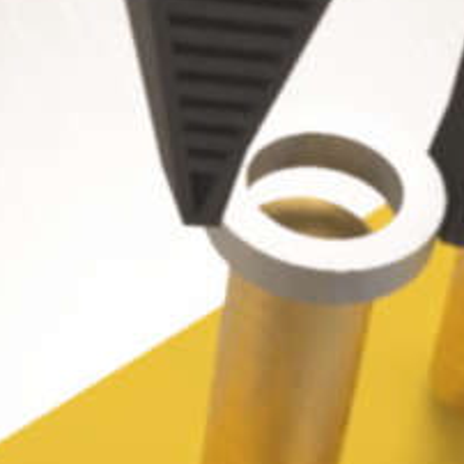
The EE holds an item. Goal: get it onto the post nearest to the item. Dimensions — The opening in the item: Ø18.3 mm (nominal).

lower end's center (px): (317, 222)
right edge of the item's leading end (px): (434, 243)
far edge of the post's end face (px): (315, 196)
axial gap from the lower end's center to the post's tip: 4.1 mm
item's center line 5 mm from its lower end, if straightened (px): (323, 189)
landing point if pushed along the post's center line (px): (313, 248)
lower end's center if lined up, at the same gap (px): (312, 210)

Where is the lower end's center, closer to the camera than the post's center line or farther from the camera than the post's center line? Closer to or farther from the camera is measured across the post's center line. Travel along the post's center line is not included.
closer

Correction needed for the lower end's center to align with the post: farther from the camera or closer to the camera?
farther

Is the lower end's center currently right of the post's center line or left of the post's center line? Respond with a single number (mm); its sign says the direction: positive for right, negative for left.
+0.8

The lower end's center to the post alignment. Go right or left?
left

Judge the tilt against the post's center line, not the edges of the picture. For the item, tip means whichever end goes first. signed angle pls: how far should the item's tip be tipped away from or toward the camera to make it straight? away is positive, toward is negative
-2°

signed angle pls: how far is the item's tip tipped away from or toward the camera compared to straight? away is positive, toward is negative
+2°
